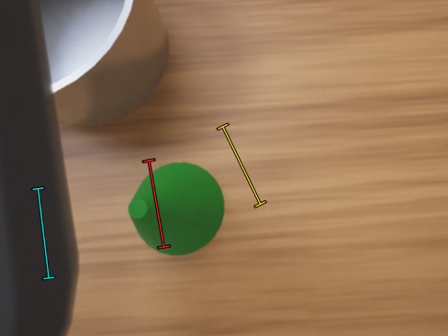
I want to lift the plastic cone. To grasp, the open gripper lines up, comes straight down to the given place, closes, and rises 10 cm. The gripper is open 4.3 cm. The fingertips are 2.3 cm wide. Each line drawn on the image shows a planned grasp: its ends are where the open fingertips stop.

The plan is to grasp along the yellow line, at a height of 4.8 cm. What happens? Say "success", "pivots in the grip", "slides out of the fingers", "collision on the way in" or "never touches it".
never touches it
